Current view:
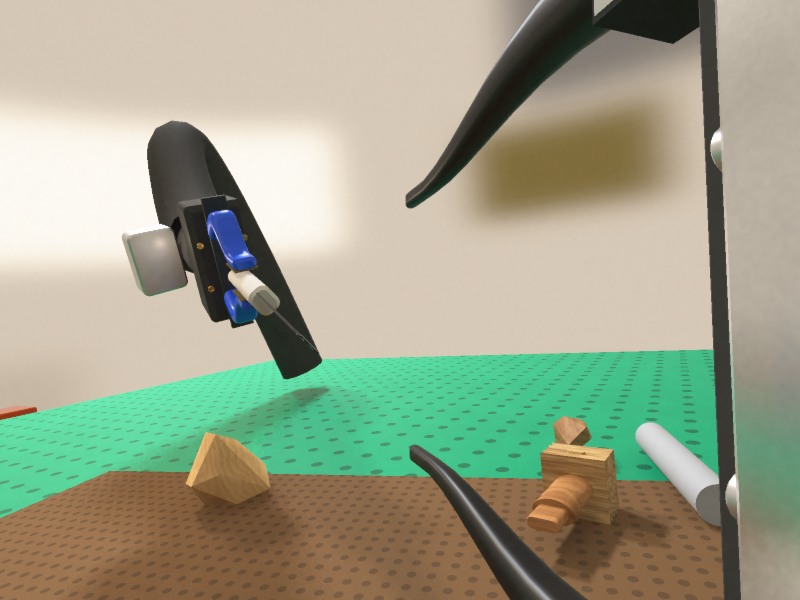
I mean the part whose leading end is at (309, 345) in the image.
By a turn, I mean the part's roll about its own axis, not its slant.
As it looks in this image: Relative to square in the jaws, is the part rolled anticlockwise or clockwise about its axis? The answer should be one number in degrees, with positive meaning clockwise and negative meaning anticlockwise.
-32
